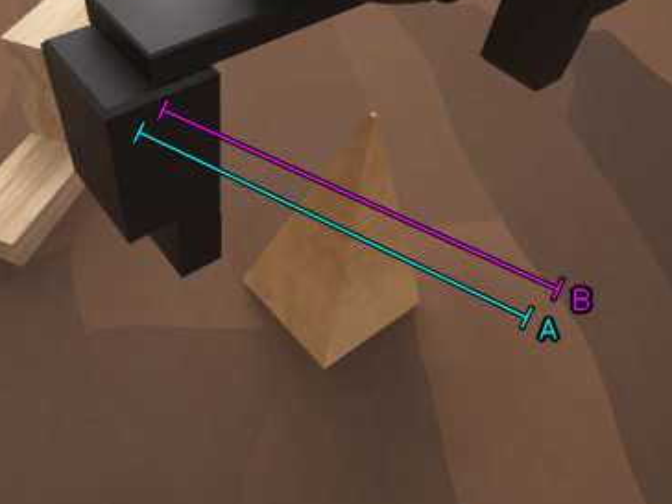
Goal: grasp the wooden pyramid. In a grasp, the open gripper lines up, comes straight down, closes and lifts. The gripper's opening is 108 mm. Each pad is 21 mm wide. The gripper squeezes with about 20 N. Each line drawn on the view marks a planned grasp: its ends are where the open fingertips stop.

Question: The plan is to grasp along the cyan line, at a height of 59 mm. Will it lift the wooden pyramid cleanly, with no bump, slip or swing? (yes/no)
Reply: no
